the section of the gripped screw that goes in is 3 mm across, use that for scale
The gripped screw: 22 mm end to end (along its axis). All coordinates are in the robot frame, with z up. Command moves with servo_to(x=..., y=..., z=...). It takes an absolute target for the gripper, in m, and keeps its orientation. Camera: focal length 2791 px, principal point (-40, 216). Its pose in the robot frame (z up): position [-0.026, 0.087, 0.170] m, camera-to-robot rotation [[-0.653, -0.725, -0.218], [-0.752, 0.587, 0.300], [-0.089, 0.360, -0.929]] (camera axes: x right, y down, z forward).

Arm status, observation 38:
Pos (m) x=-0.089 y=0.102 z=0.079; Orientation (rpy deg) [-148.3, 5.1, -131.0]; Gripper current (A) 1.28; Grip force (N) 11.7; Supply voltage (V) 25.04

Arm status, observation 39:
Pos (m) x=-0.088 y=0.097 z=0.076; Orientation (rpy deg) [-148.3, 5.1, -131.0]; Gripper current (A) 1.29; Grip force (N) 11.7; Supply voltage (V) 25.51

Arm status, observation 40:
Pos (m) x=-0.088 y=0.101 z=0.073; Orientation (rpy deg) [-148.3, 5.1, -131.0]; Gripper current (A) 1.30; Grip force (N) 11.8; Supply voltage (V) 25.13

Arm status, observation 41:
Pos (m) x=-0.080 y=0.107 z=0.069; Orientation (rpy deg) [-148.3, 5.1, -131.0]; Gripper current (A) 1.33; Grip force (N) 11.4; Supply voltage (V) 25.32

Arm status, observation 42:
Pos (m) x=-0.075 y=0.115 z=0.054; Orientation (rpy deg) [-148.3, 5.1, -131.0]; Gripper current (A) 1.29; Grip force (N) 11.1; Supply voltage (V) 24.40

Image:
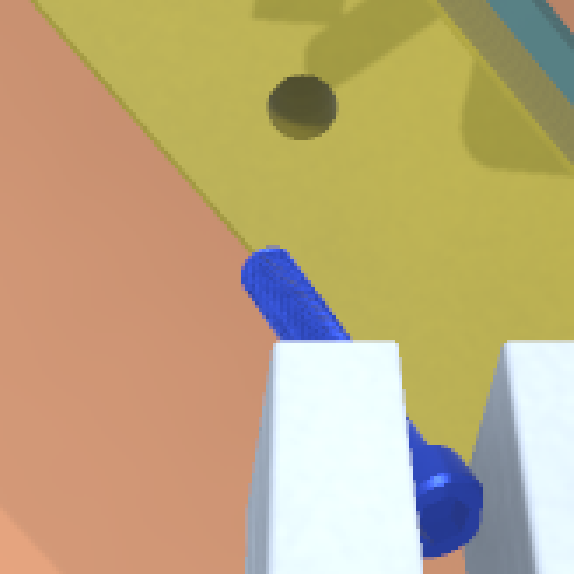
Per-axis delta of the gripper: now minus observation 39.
x=0.013 y=0.018 z=-0.022

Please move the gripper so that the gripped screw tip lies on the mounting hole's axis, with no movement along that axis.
servo_to(x=-0.072, y=0.110, z=0.054)
